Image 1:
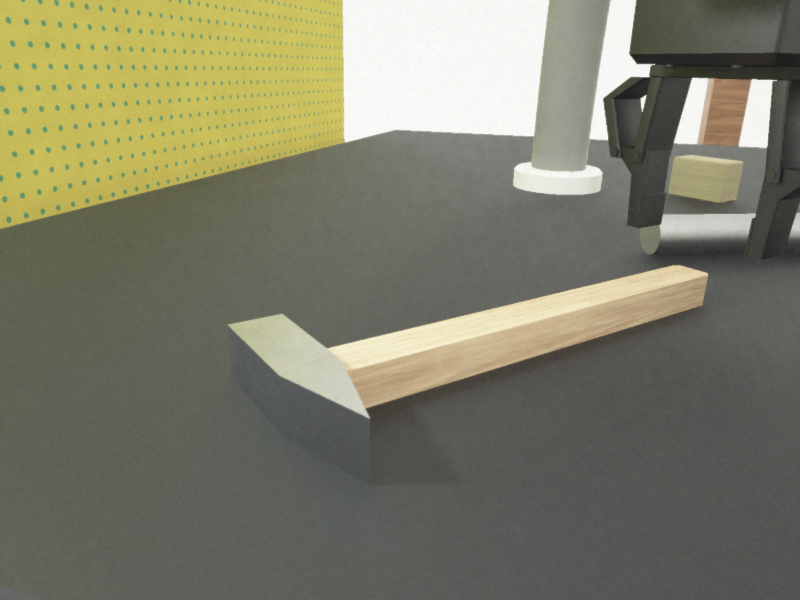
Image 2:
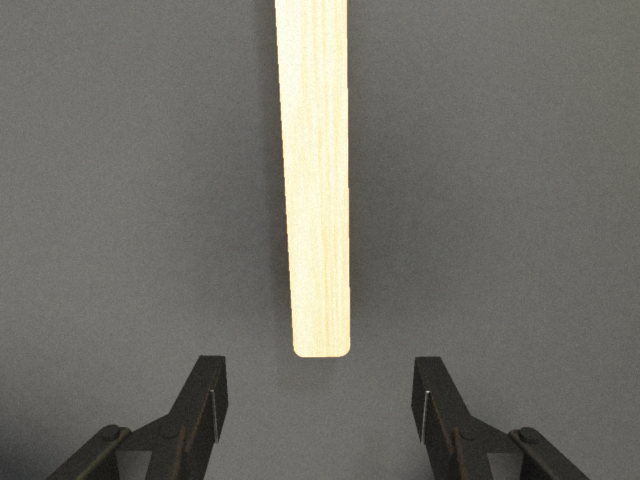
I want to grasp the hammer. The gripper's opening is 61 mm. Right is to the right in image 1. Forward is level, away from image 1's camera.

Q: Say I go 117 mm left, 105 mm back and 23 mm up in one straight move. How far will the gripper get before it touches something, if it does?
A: All the way
